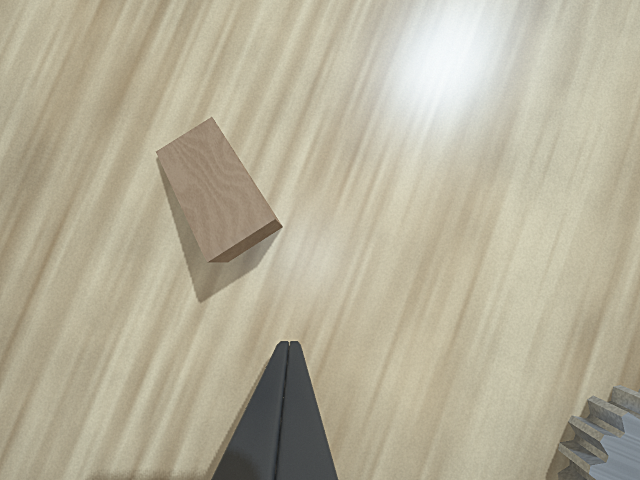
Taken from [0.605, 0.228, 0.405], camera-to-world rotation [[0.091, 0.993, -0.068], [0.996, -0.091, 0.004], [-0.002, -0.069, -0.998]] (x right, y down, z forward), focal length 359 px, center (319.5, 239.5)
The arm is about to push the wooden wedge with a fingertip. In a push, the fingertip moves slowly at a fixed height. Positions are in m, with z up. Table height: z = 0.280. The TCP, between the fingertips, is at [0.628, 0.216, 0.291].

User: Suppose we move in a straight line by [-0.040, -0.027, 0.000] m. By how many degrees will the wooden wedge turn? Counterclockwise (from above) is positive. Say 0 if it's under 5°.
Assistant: -29

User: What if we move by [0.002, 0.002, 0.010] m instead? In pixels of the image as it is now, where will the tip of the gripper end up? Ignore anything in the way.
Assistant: [293, 360]
